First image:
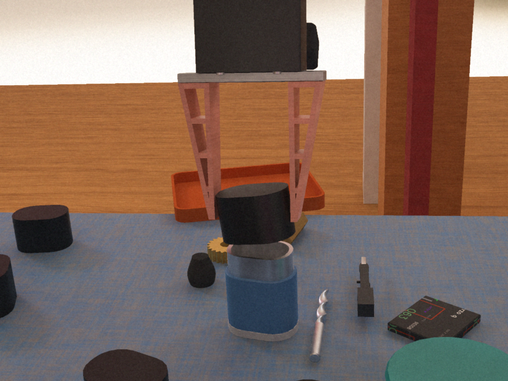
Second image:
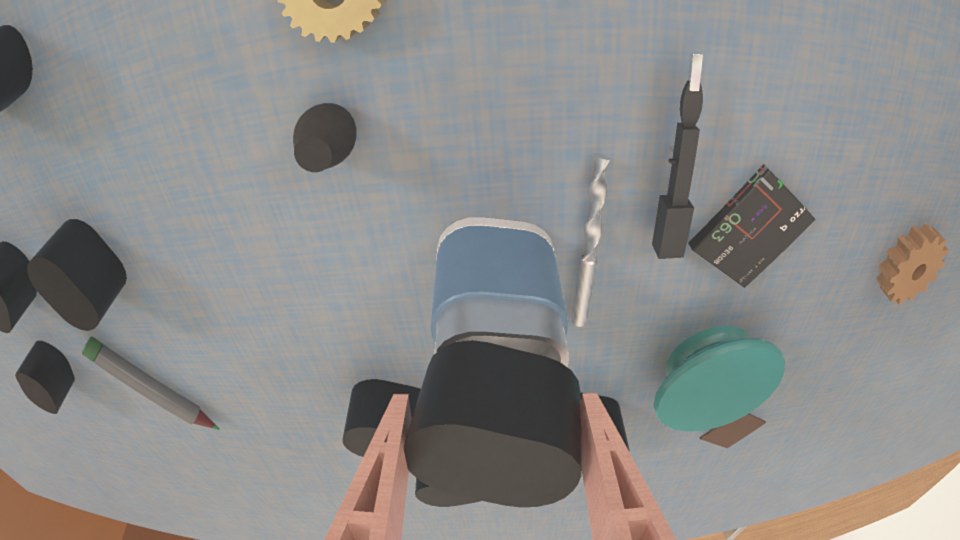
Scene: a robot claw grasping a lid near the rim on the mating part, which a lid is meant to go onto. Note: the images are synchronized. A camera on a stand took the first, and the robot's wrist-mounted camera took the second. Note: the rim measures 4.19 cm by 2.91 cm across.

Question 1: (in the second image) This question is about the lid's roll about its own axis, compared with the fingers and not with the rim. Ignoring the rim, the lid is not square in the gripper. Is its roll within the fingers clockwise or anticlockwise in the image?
Clockwise

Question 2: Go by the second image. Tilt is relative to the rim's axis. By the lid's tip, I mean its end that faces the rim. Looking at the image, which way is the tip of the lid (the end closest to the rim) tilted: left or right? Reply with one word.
right

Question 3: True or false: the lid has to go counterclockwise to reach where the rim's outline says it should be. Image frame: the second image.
True.

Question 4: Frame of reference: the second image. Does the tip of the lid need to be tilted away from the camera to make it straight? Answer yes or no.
no
